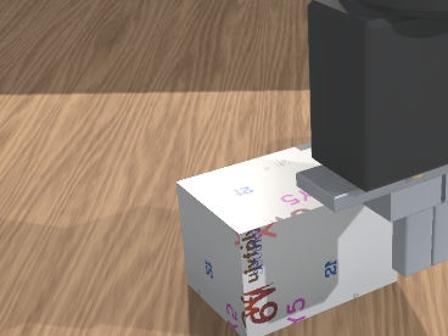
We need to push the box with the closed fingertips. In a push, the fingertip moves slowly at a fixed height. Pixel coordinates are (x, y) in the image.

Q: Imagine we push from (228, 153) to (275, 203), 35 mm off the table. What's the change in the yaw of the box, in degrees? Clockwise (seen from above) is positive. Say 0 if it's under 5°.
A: 0
